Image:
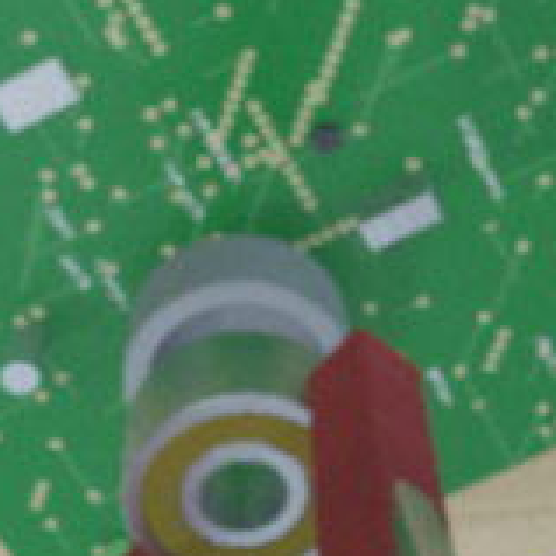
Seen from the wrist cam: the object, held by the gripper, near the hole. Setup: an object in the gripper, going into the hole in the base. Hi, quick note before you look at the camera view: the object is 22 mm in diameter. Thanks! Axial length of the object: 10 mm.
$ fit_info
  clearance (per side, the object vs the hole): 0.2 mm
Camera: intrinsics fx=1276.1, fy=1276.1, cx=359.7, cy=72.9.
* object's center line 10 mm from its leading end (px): (243, 495)
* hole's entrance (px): (239, 380)
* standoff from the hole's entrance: 28.1 mm
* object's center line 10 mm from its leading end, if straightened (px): (240, 495)
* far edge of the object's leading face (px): (240, 513)
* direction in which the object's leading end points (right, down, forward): [-0.11, -0.38, 0.92]
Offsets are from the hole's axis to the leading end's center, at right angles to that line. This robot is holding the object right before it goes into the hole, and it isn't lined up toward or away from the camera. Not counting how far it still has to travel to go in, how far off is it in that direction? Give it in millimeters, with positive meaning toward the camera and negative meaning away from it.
+15.5 mm
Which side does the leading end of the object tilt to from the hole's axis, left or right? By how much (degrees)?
1.5° left
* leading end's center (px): (240, 425)
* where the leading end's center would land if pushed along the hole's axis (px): (240, 272)
